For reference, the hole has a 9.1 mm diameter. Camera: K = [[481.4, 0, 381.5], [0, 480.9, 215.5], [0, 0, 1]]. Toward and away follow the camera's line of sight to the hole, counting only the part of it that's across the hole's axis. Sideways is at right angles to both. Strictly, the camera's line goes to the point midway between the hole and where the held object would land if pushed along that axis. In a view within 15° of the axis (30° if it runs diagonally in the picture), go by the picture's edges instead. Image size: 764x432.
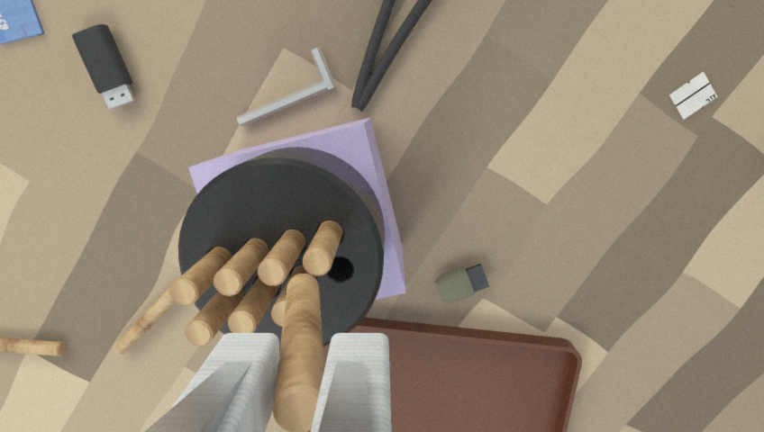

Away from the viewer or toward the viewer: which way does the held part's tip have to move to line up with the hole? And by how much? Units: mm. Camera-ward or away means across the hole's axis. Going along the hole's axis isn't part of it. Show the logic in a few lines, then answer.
Tip at (303, 287), hole at (339, 269)
Gap along the axis ≈ 37.9 mm
Pushed straight in, it lands at (322, 245)
Its miss has a component of 17.4 px toward the viewer
Scale that way ≈ 2.77 px/mm
Offset = 17.4 / 2.77 = 6.3 mm
Answer: away, 6.3 mm
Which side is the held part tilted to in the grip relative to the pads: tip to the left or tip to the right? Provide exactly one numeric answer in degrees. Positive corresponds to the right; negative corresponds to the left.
-9
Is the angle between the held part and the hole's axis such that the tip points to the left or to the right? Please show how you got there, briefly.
Tip at (303, 287)
50 mm back along its center line: (300, 393)
If it were straight, that would be at (249, 404)
The difference has a component of 44.5 px to the right
At about 6.18 px/mm, that's 44.5 / 6.18 = 7.2 mm
Its back end leans asin(7.2 / 50) = 8° that way, so its tip points to the left
Answer: left
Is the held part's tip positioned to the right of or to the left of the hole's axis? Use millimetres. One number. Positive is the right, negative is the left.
-8.4
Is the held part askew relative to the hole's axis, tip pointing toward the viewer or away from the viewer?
away
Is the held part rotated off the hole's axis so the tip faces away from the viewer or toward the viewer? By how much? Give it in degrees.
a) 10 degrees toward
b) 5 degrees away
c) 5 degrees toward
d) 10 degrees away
b
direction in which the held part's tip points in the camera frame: [-0.15, -0.20, 0.97]
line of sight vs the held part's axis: 20 degrees
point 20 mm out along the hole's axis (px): (333, 292)
